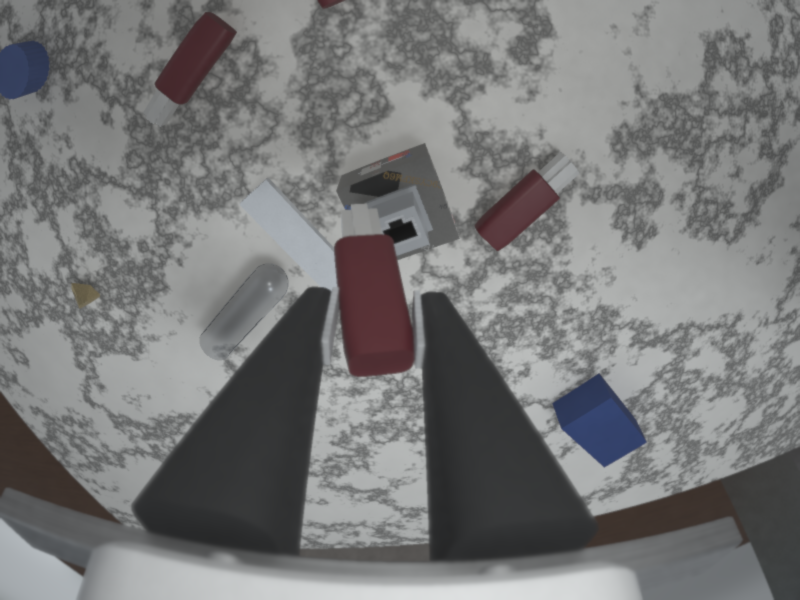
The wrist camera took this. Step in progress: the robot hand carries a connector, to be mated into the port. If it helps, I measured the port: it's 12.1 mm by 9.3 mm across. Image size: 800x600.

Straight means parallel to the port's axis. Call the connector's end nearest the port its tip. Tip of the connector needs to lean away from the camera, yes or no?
Yes
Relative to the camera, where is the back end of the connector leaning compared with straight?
Away from the camera
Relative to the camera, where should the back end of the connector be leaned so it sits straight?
Toward the camera
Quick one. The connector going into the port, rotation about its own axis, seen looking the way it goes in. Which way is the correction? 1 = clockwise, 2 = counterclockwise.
2
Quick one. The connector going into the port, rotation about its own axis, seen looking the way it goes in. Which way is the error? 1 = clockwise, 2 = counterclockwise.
1
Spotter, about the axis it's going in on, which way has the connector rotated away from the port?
Clockwise
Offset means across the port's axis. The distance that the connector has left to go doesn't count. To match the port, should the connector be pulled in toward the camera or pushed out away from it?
Pushed out
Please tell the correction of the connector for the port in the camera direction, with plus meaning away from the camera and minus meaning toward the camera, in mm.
+15.6 mm
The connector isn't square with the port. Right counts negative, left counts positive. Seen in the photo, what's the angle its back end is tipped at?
-10°
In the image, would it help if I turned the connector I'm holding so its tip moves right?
Yes
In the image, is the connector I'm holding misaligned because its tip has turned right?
No
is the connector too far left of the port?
yes
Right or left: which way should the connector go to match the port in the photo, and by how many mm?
Right, 15.0 mm
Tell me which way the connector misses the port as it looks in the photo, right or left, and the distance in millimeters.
Left, 15.0 millimeters
